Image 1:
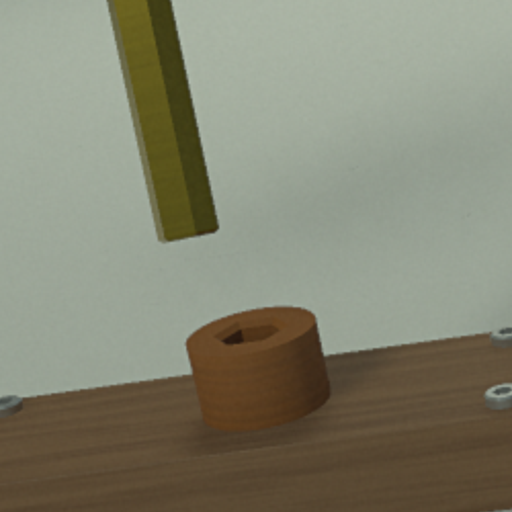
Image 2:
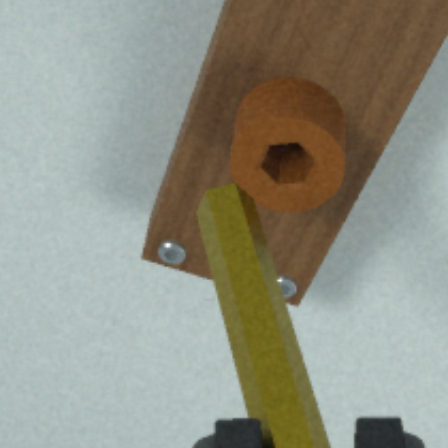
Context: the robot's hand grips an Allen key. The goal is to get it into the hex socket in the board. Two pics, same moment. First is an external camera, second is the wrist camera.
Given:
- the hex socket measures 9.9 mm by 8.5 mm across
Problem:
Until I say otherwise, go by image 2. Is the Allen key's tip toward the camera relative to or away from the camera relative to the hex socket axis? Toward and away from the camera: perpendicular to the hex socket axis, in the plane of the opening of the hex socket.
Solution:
toward
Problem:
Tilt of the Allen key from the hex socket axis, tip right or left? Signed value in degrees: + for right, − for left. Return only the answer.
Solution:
-16
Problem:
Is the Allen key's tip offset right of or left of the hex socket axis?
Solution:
left
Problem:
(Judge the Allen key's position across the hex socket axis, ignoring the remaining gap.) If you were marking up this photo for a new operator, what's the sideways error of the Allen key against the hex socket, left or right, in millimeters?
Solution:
Left, 9.9 mm
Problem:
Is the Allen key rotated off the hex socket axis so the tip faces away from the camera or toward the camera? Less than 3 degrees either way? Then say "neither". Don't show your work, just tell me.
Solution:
neither
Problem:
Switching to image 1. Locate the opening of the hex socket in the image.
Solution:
(250,330)
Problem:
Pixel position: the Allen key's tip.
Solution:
(189,238)
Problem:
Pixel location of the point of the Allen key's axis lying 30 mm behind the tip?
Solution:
(145,34)
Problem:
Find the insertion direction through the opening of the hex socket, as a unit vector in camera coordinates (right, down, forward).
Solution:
[0.17, 0.92, 0.35]
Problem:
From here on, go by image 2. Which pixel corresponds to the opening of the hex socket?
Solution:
(287,167)
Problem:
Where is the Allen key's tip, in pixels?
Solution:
(224,203)
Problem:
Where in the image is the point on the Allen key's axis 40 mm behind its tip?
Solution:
(279,397)
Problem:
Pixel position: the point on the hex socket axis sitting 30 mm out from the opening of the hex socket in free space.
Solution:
(277,283)
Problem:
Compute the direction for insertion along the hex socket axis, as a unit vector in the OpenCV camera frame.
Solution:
[0.04, -0.77, 0.64]
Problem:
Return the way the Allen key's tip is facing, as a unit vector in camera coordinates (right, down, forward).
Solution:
[-0.23, -0.78, 0.58]
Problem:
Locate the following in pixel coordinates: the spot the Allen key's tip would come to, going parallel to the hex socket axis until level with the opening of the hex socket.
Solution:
(234,132)
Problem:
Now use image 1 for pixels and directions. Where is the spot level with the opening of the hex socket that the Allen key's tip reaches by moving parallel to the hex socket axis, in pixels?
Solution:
(217,359)
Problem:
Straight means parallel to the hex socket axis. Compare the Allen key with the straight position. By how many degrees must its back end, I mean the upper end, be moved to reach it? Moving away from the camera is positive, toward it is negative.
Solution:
-16°
